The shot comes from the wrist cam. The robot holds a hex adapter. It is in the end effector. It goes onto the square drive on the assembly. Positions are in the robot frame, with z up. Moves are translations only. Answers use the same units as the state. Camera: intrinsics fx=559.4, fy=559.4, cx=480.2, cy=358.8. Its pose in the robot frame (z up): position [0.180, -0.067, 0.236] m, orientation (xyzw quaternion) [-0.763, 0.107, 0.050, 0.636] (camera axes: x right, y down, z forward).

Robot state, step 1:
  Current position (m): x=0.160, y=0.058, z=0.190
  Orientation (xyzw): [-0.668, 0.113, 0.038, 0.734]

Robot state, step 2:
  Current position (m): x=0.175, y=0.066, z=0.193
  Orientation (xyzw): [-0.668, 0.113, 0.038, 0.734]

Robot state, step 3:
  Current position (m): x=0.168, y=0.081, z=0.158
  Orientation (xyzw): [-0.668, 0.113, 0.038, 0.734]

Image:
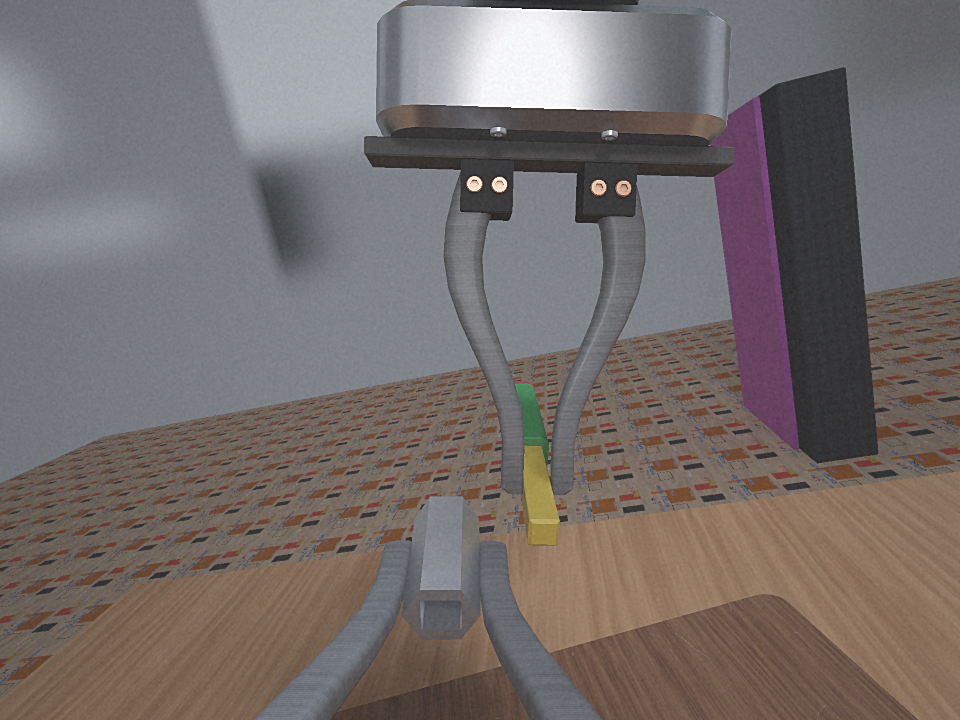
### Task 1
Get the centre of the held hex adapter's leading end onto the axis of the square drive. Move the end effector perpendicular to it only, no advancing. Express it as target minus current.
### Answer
x=0.027, y=-0.002, z=-0.013
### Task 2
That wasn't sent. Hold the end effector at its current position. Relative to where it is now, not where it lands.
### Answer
x=0.000, y=0.000, z=0.000
